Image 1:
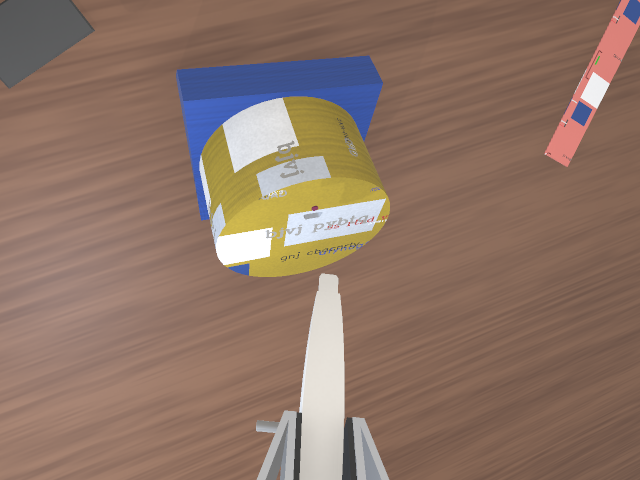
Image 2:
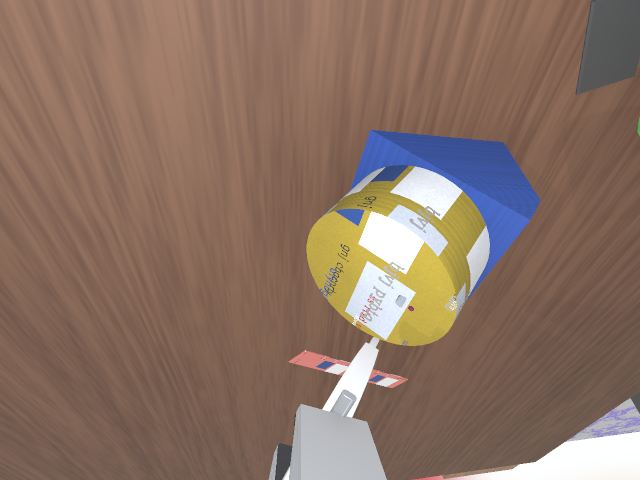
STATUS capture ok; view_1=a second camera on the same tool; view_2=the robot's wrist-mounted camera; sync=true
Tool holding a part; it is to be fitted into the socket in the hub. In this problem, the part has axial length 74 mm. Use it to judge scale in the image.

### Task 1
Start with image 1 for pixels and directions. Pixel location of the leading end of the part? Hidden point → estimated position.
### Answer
(328, 275)

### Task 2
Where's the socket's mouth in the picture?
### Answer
(312, 215)

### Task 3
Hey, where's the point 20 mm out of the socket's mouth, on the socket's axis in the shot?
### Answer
(332, 274)

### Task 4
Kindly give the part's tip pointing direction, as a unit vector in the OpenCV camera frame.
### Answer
[0.06, -0.80, 0.60]

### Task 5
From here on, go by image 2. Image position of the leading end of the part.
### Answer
(374, 342)

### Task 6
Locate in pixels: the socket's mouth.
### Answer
(400, 300)

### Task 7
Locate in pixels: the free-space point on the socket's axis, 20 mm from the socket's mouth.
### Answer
(371, 341)

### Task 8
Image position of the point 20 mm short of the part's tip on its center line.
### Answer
(353, 381)

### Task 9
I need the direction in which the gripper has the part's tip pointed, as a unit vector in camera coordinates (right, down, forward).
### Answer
[0.38, -0.32, 0.87]

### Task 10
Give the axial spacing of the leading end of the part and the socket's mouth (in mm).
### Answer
21 mm

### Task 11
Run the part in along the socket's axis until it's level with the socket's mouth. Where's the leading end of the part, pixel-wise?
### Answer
(403, 299)

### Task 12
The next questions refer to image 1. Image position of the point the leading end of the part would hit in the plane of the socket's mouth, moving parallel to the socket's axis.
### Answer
(308, 215)

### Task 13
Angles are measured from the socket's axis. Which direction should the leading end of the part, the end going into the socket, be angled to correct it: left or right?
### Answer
left

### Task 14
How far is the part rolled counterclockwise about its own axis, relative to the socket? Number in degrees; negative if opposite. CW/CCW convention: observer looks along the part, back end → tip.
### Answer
0

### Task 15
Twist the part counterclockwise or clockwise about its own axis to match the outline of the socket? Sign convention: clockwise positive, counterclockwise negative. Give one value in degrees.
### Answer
0

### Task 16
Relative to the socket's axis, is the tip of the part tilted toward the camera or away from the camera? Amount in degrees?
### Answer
Away, 11 degrees

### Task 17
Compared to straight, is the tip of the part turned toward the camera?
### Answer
No

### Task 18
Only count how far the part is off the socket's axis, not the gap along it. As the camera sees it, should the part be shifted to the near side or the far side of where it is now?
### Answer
the far side

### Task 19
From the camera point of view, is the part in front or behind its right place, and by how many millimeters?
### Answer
In front, 1 mm

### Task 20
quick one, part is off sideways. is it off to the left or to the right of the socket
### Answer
to the left

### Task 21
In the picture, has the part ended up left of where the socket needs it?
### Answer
Yes
